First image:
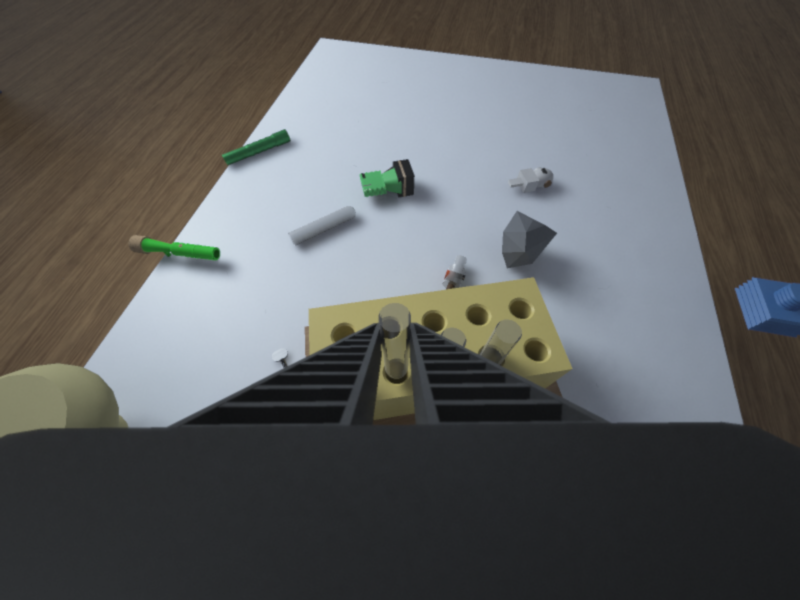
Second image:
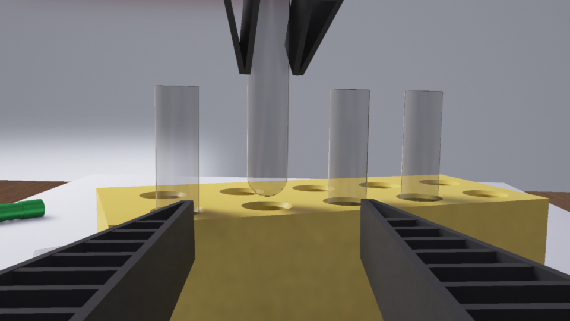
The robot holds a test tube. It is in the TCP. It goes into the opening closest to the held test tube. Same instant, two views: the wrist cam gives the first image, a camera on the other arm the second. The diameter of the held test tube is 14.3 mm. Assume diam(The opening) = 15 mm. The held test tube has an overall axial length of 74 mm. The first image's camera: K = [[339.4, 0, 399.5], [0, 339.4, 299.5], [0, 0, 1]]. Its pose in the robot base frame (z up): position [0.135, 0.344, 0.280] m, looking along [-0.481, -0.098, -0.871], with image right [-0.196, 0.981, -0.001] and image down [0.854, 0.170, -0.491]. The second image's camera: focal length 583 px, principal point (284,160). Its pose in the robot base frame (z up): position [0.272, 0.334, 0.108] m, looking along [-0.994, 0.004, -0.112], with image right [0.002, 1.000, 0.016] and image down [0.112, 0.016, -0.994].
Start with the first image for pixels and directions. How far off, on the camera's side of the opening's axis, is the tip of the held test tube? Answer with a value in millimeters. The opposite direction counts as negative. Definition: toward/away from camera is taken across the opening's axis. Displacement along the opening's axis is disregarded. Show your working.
The first image: bottom at (396,370), opening at (396,371)
The second image: bottom at (267,196), opening at (266,205)
Let g be the gap along the axis, d the offset away from the first image's camera, and s the offset to the right in the first image
s ≈ 0.0 mm
In the first image it looks 1.0 mm out along the axis: 0.3 g + 0.95 d = 1.0
In the second image it looks 3.4 mm out along the axis: 0.98 g + 0.18 d + 0.04 s = 3.4
Solving: g = 3.5 mm, d = 0.0 mm
Final answer: 0.0
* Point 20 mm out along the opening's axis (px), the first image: (396,361)
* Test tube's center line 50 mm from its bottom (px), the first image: (395,339)
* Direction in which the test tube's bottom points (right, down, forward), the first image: [0.00, 0.49, 0.87]
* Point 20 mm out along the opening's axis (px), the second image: (267,148)
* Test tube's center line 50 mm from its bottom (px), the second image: (268,50)
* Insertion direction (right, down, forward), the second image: [-0.02, 0.99, 0.11]
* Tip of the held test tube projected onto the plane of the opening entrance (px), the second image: (267,205)
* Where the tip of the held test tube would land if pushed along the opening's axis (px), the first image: (396,371)
